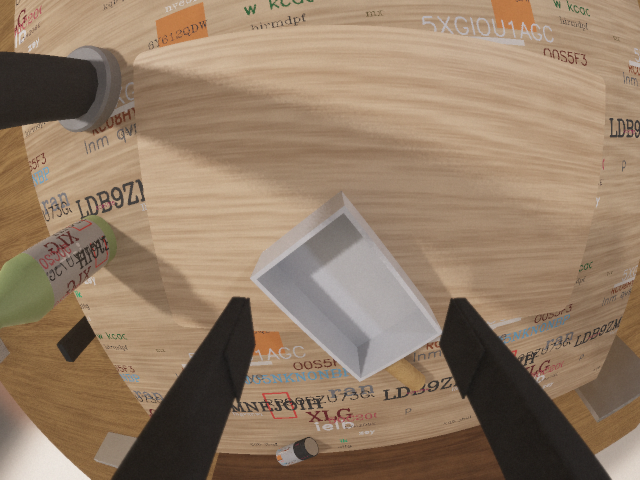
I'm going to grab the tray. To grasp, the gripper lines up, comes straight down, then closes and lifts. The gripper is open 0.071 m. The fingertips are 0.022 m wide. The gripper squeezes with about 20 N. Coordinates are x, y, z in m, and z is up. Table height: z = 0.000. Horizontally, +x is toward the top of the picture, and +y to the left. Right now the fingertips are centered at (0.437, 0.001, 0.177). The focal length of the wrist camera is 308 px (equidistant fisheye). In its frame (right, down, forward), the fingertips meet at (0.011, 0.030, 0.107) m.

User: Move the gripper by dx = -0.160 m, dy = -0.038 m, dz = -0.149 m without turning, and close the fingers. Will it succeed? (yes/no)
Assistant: no
